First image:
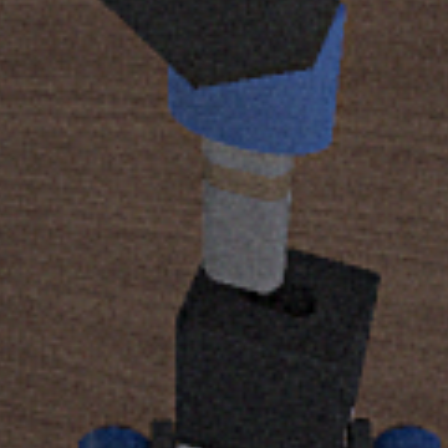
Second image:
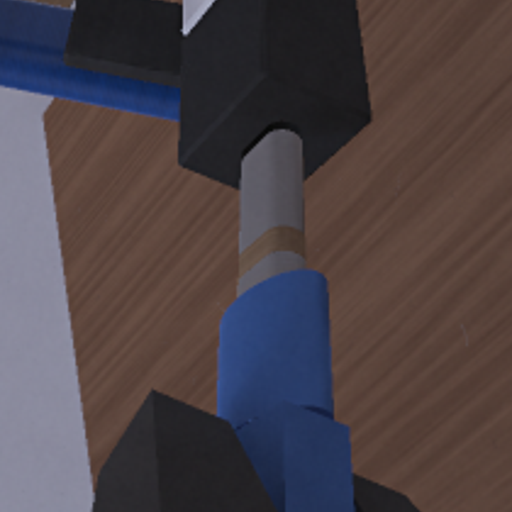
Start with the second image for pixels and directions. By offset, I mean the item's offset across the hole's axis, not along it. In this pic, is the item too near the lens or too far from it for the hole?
Too near

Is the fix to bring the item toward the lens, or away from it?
Away from the lens, 3 mm.

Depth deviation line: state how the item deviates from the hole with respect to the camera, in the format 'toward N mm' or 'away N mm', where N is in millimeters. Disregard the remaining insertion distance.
toward 3 mm

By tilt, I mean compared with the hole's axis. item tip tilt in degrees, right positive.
1.7

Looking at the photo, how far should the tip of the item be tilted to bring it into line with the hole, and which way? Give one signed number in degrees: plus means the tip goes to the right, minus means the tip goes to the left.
-1.7°

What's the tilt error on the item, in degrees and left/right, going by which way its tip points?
1.7° right
